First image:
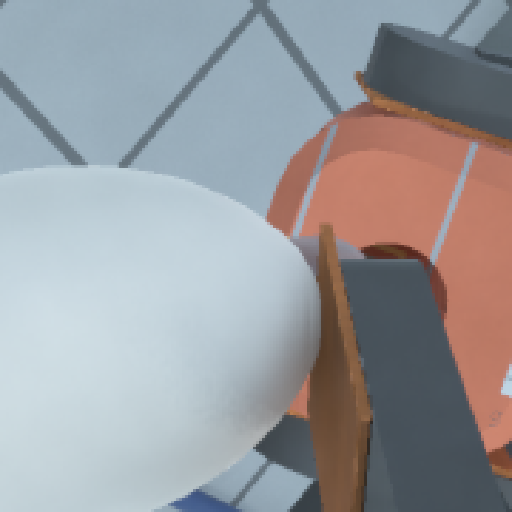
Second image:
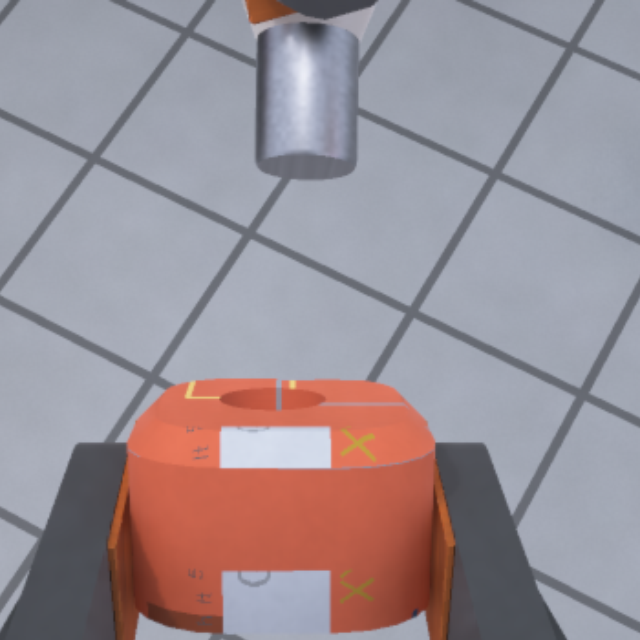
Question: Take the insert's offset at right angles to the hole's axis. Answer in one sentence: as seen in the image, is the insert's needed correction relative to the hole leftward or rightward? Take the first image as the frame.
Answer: Its needed correction is rightward.
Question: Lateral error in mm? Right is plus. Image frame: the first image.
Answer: -3 mm
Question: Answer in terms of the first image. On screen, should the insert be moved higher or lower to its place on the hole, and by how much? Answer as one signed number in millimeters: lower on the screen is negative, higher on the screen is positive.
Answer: -4 mm
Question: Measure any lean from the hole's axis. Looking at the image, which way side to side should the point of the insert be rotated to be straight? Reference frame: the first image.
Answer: Left
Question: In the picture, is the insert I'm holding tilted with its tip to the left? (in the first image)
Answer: No
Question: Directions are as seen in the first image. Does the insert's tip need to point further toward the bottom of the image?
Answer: No
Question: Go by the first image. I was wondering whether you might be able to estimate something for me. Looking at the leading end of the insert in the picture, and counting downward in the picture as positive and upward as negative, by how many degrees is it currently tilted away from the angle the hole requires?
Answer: +6°
